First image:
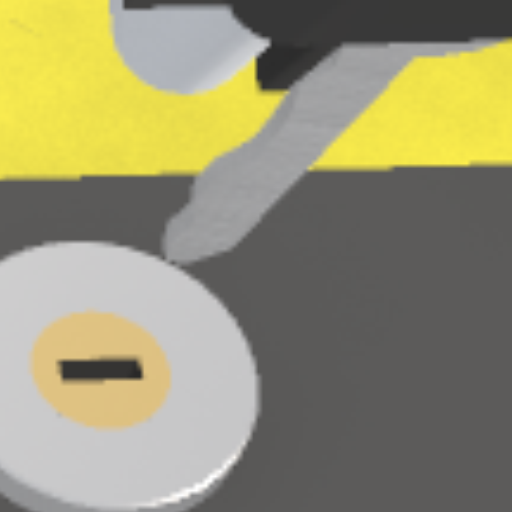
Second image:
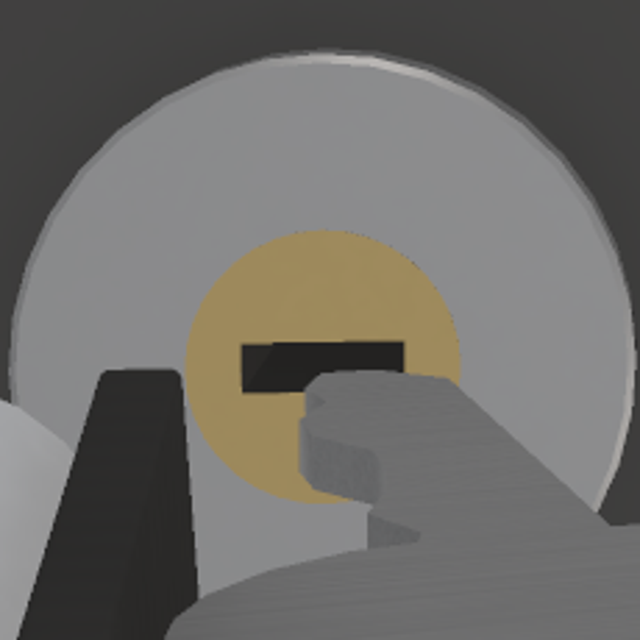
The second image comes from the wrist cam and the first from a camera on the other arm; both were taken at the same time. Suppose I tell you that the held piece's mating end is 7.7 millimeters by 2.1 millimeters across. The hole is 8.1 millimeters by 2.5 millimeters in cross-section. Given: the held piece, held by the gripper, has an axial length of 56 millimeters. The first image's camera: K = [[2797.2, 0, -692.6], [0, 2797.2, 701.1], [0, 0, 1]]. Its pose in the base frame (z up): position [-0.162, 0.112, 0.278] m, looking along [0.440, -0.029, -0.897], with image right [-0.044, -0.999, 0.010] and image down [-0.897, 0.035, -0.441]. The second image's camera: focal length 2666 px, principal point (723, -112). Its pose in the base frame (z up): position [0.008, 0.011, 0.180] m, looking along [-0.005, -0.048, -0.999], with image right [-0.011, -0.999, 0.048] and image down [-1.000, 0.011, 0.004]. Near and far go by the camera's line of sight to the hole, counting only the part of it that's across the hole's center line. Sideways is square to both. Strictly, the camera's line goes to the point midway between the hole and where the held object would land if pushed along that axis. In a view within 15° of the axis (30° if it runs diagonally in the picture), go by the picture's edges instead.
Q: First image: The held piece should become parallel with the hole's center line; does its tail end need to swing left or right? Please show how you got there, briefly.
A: Tip at (175, 252)
30 mm back along its center line: (365, 49)
If it were straight, that would be at (278, 42)
The difference has a component of 81.8 px right
At about 12.3 px/mm, that's 81.8 / 12.3 = 6.7 mm
Its tail end leans asin(6.7 / 30) = 13° that way, so its tip points left
Answer: left
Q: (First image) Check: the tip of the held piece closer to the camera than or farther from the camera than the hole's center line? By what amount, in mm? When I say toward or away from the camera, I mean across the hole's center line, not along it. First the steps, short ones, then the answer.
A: Tip at (175, 252), hole at (100, 369)
Gap along the axis ≈ 16.9 mm
Pushed straight in, it lands at (125, 353)
Its miss has a component of 25.2 px farther from the camera
Scale that way ≈ 8.39 px/mm
Offset = 25.2 / 8.39 = 3.0 mm
Answer: 3.0 mm farther
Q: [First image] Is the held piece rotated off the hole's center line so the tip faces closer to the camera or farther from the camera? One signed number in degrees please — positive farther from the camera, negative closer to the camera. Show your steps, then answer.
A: Tip at (175, 252)
30 mm back along its center line: (365, 49)
If it were straight, that would be at (278, 42)
The difference has a component of 34.4 px farther from the camera
At about 9.23 px/mm, that's 34.4 / 9.23 = 3.7 mm
Its tail end leans asin(3.7 / 30) = 7° that way, so its tip points closer to the camera
Answer: -7
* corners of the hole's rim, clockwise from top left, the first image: (57, 360), (139, 357), (143, 379), (61, 382)
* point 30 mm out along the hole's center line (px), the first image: (190, 184)
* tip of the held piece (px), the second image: (348, 395)
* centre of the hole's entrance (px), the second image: (323, 366)
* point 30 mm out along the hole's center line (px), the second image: (243, 509)
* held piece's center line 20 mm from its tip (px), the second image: (438, 499)
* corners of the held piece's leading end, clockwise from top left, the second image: (321, 373), (374, 369), (374, 417), (321, 420)
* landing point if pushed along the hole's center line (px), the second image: (379, 329)
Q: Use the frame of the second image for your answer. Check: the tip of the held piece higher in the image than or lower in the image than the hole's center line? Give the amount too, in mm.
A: 1.8 mm higher
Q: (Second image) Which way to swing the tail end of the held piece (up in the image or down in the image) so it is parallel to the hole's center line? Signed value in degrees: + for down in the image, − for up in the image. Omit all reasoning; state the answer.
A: 0
